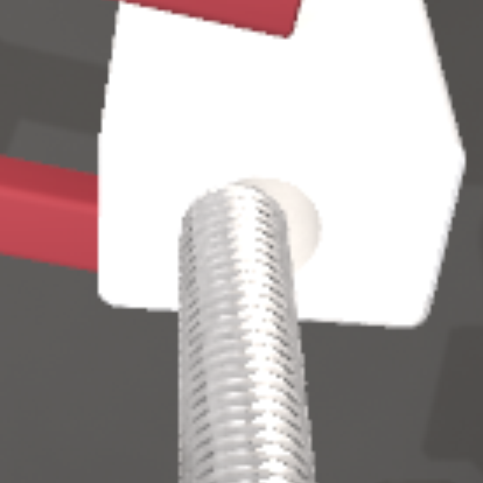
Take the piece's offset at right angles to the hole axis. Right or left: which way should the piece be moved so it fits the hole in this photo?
right

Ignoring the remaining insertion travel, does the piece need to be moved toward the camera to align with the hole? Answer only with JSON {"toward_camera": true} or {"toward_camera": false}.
{"toward_camera": false}

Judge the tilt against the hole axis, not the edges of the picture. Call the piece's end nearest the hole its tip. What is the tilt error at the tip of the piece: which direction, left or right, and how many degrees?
Left, 2°

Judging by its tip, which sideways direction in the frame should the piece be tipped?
Right

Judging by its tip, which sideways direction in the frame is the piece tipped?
Left
